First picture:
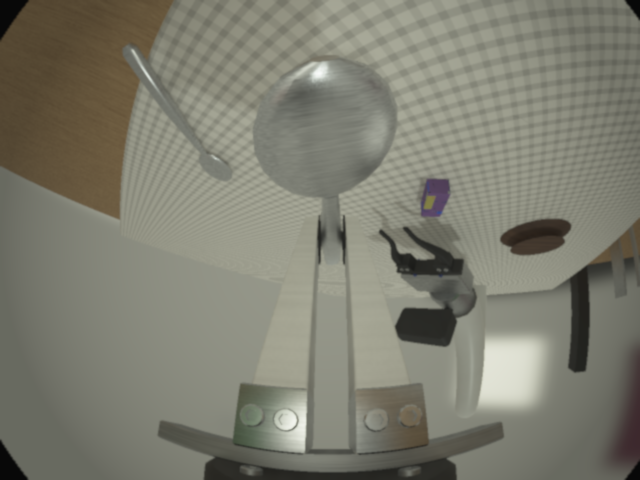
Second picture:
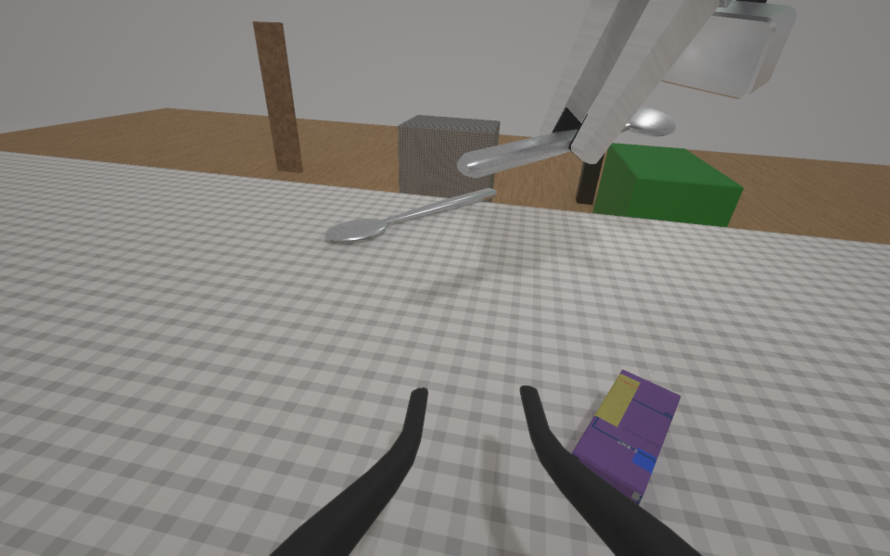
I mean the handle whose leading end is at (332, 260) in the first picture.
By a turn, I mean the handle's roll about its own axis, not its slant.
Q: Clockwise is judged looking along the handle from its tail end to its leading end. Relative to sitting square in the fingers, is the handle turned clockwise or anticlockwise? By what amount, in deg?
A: Anticlockwise, 13°
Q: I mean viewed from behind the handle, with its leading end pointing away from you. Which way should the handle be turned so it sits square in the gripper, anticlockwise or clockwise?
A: Clockwise
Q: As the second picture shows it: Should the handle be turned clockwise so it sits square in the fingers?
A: No
